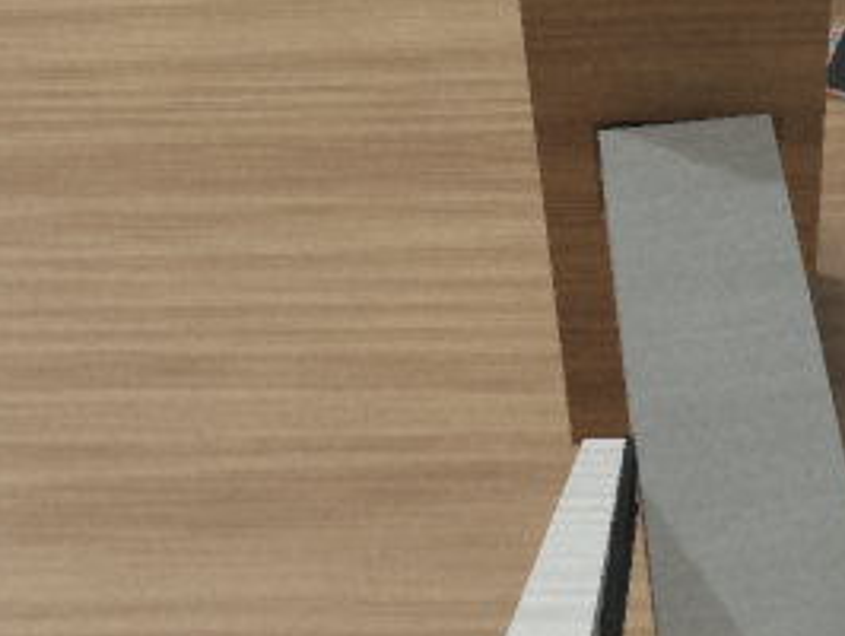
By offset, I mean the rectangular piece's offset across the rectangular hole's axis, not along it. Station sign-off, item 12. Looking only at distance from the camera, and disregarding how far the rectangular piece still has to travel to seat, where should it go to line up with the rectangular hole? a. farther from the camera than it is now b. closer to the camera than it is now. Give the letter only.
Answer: a
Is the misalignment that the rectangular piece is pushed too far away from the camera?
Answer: No
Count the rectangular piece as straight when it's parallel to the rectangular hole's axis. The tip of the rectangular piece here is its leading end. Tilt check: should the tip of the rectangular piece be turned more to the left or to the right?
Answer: right
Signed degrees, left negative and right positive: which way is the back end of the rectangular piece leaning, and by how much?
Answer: +5.8°
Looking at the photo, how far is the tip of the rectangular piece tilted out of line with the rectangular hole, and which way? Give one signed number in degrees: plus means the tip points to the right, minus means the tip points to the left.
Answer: -5.8°
